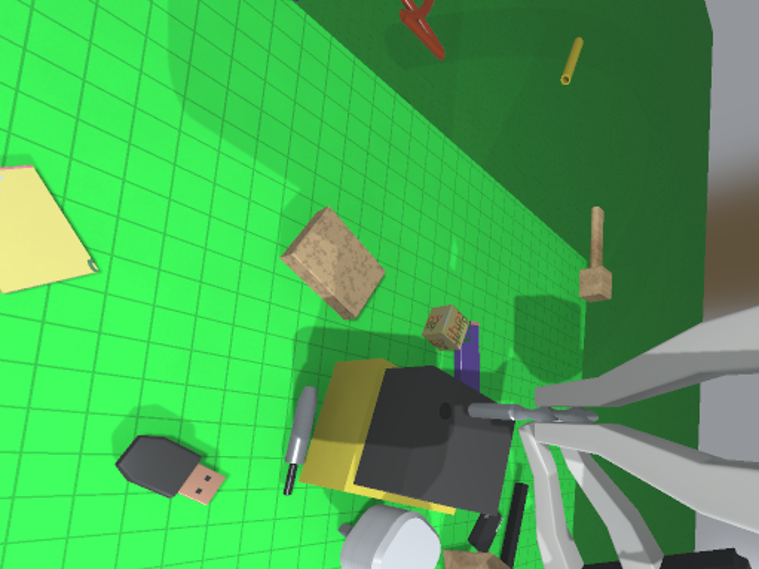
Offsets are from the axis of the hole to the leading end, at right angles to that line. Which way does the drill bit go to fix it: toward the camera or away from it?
Toward the camera, 2.8 mm.
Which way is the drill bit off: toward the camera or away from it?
Away from the camera, 2.8 mm.
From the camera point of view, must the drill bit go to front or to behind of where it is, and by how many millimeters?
To front, 2.8 mm
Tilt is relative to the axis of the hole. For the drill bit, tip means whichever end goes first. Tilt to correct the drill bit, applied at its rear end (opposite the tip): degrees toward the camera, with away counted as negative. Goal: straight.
-19.4°
